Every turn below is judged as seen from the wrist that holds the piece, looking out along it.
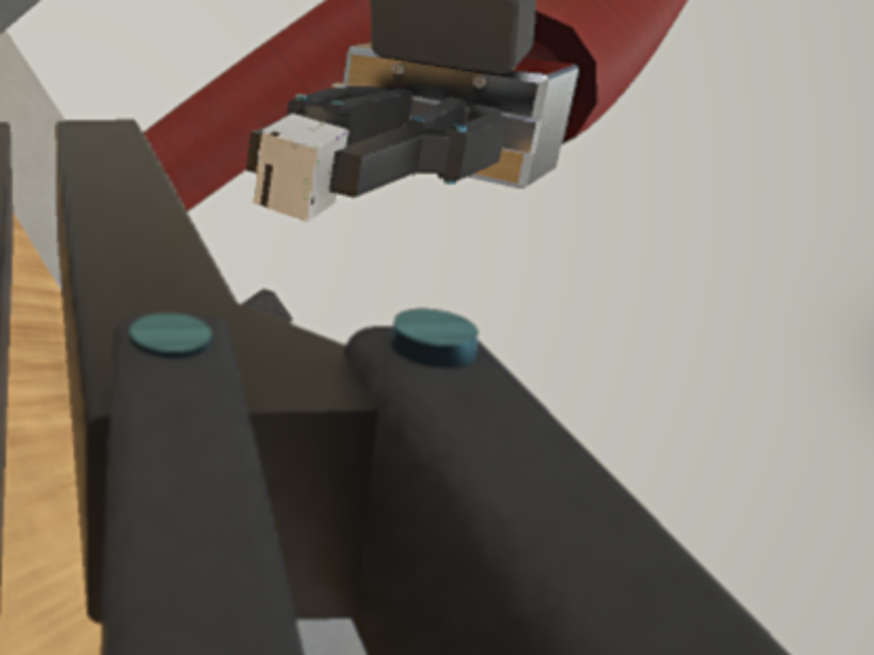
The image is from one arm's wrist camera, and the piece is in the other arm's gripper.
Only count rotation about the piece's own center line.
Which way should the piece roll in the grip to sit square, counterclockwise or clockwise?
clockwise
